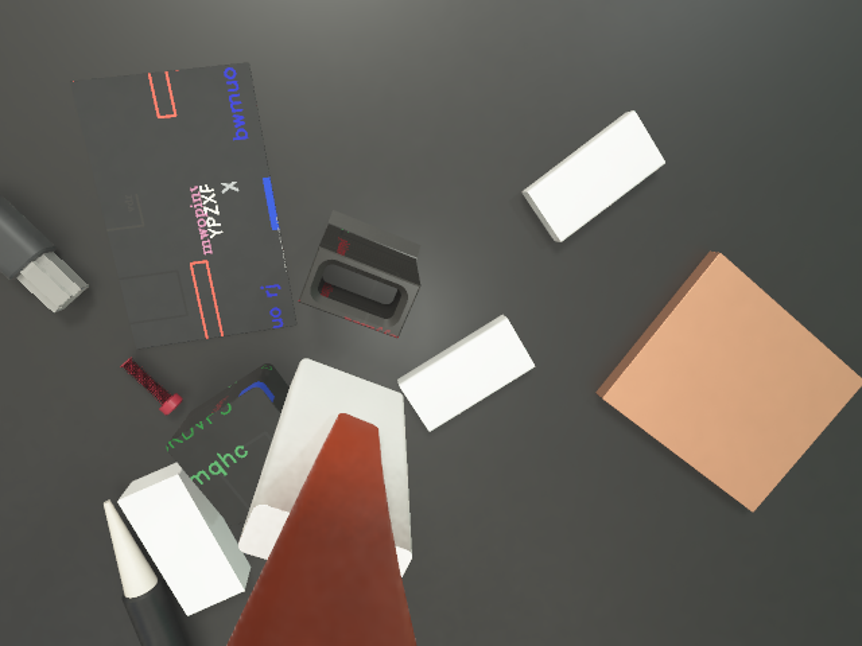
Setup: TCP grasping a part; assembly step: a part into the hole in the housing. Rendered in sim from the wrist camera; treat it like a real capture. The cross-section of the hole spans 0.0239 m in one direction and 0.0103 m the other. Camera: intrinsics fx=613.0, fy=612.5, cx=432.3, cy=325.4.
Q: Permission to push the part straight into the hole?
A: Yes. It's lined up and straight, so guide it straight in.
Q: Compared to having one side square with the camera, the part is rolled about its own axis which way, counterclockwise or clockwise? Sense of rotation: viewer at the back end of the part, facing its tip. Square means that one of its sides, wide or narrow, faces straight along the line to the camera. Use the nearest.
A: Clockwise
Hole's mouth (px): [359, 294]
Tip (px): [347, 392]
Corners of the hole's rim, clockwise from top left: [326, 263], [403, 293], [390, 323], [314, 295]
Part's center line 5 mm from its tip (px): [345, 404]
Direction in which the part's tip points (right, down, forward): [-0.07, -0.35, 0.93]
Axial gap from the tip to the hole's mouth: 63.7 mm
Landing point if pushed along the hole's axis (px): [359, 294]
